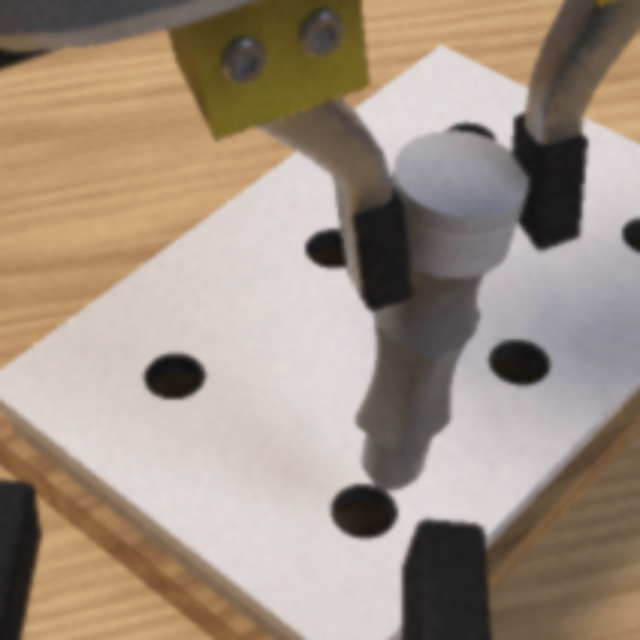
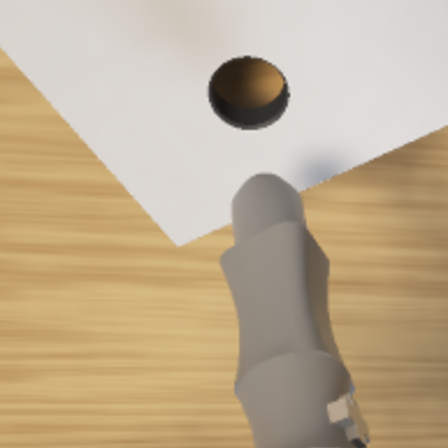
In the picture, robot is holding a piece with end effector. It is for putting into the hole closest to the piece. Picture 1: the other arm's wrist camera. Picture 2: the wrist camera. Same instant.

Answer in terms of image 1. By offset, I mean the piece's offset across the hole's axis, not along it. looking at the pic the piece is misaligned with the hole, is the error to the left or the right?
to the right

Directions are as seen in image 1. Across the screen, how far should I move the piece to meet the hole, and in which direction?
3.6 mm to the left

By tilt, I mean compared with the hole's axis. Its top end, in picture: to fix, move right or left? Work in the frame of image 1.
left

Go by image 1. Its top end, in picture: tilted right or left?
right

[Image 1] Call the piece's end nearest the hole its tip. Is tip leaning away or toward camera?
toward

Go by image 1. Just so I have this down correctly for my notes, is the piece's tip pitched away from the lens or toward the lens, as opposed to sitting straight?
Toward

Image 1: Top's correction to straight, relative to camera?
2° toward the camera.

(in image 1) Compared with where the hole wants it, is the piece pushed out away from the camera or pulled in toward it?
Pulled in

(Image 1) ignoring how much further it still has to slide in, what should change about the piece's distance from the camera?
make it farther
